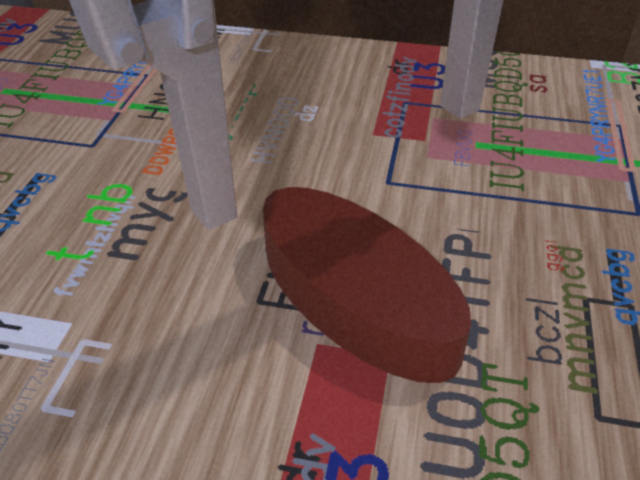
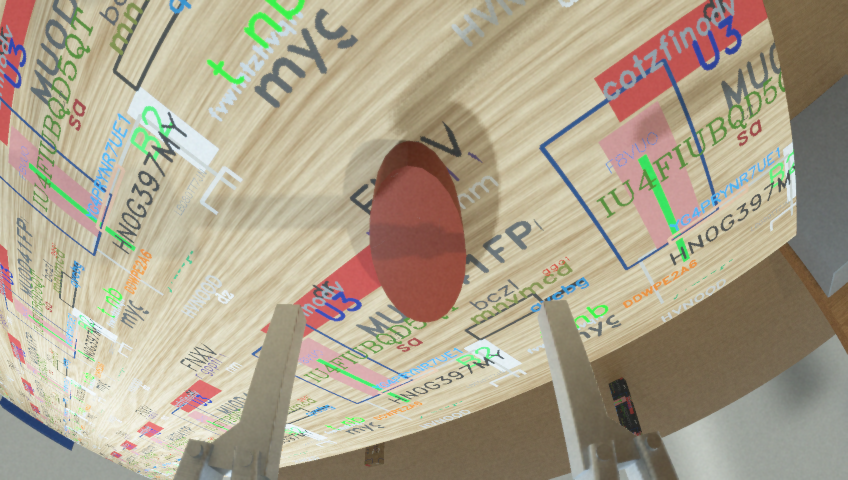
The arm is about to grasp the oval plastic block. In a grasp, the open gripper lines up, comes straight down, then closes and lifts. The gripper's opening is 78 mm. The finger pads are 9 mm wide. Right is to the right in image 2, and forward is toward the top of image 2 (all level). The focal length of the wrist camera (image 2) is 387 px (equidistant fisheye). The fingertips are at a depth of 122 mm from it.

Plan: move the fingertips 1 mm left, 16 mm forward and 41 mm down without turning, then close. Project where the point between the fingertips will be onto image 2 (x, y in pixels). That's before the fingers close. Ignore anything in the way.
[418, 197]

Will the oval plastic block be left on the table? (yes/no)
no

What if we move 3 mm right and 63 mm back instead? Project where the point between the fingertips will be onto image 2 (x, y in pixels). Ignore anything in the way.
[430, 398]
